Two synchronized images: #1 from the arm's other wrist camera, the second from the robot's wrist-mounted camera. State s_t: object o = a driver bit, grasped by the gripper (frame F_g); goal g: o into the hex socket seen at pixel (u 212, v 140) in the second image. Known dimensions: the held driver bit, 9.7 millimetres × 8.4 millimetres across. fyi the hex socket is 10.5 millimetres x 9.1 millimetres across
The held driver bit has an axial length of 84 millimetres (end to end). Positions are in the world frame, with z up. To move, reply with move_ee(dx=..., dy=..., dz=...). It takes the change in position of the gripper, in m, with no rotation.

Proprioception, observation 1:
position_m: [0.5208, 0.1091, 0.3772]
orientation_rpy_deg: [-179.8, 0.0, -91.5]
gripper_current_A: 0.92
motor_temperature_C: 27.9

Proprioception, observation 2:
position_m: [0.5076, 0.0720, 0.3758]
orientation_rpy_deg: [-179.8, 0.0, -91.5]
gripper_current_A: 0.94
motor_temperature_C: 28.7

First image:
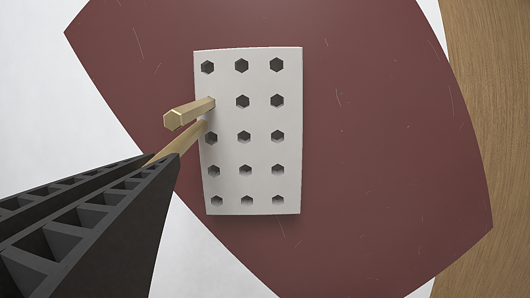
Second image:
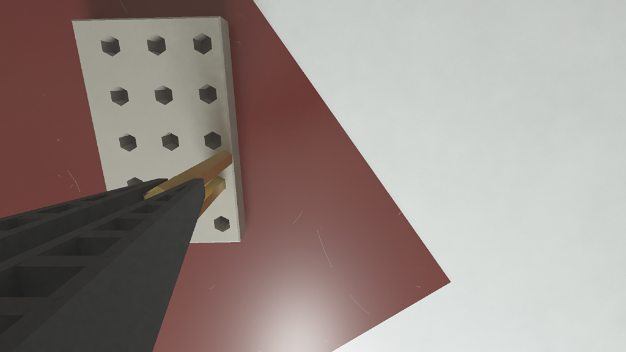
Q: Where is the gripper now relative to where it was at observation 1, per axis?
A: [-0.0132, -0.0371, -0.0014]
